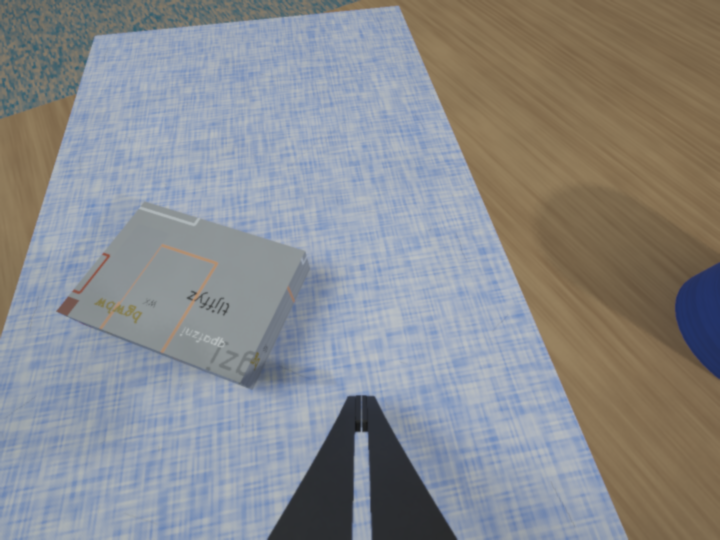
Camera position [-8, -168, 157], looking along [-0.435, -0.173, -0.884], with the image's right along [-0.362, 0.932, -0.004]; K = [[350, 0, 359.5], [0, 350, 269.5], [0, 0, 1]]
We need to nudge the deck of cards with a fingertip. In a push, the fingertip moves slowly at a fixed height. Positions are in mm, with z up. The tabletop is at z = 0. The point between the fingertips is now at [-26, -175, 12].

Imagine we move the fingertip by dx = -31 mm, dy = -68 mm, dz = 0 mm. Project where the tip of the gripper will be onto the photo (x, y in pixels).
[249, 277]

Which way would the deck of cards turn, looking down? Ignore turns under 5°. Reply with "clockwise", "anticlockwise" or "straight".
anticlockwise

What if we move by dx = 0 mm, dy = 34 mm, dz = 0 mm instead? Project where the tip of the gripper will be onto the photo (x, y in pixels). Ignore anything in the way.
[444, 433]
